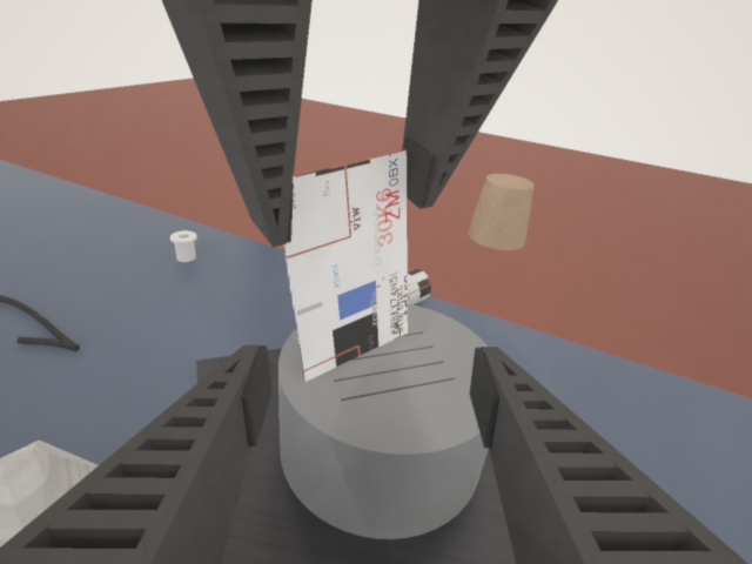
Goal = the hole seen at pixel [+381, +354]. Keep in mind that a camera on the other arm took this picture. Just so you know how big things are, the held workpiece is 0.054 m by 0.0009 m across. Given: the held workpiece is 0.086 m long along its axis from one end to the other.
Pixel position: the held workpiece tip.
(359, 355)

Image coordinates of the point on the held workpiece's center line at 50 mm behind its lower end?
(351, 255)

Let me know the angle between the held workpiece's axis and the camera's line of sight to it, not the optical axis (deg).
51°

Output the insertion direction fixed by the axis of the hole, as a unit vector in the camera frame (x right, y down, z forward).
[-0.09, 0.86, 0.51]

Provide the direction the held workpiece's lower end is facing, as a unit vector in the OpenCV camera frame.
[0.04, 0.86, 0.51]

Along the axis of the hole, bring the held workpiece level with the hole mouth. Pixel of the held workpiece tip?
(357, 372)

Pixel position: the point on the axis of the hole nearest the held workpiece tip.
(383, 338)

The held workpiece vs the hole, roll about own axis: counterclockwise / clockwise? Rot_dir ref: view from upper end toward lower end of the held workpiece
Counterclockwise

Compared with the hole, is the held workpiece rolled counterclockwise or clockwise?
Counterclockwise

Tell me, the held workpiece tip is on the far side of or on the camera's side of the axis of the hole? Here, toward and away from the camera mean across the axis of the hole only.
Camera's side

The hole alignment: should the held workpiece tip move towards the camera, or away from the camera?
Away

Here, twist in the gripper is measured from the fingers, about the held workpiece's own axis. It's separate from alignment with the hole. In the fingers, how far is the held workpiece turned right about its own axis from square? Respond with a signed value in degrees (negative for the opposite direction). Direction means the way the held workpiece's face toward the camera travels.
0

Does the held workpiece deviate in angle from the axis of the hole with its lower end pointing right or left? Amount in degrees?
Right, 7°

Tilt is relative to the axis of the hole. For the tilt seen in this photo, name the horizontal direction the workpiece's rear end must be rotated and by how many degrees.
Right, 7°
